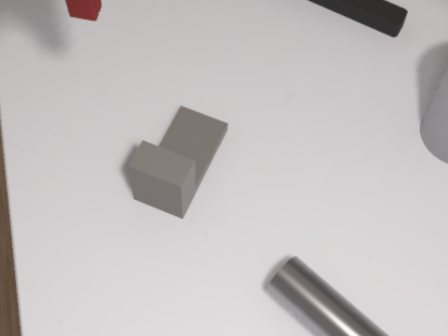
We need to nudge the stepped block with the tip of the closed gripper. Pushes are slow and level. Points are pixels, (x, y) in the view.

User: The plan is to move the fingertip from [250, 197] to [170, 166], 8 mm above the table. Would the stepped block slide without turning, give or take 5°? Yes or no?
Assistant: No
